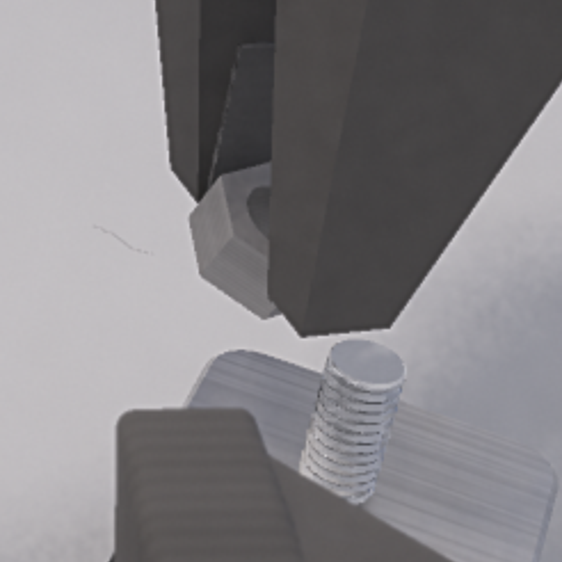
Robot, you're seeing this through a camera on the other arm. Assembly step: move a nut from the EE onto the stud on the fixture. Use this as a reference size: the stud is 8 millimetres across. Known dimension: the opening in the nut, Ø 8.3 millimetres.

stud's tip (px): (368,361)
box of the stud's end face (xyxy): [329, 337, 406, 385]

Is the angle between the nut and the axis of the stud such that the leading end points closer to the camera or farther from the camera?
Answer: farther

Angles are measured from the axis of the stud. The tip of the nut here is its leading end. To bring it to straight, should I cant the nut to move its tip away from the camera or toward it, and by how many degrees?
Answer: Tip toward the camera, 9°
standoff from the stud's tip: 0.0073 m
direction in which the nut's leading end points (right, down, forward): [-0.42, 0.66, 0.62]
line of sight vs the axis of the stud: 56°
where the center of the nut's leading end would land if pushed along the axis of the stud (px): (234,323)
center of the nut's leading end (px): (248,262)

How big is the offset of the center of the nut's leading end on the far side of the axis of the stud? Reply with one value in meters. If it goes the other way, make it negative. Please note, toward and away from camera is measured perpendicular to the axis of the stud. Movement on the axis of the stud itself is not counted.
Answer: 0.0004
